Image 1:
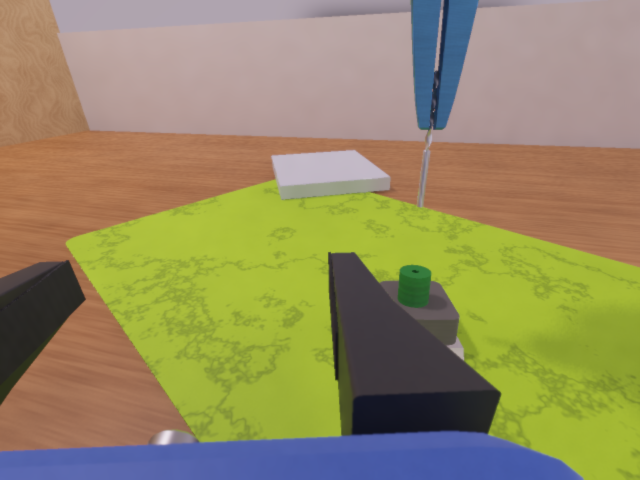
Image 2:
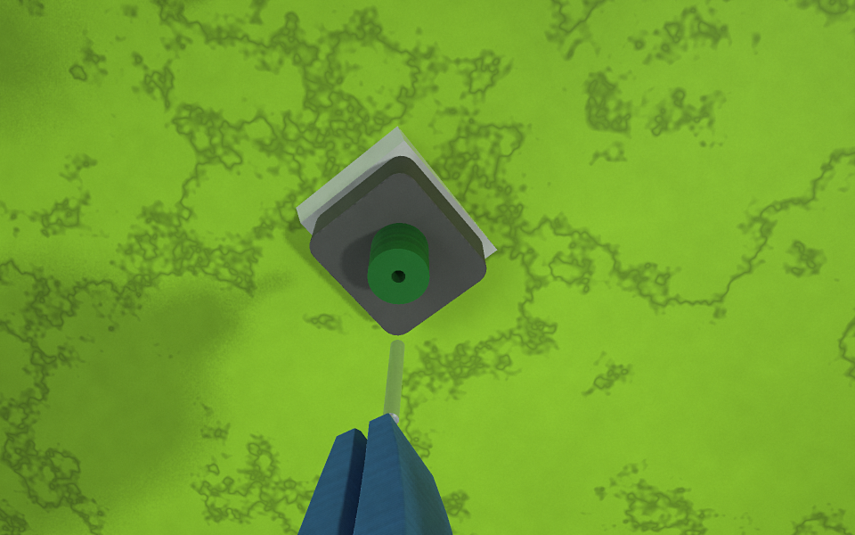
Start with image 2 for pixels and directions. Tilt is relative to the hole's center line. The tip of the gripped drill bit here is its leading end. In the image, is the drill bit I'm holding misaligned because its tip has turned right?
Yes
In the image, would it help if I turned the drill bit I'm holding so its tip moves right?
No
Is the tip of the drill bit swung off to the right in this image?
Yes.
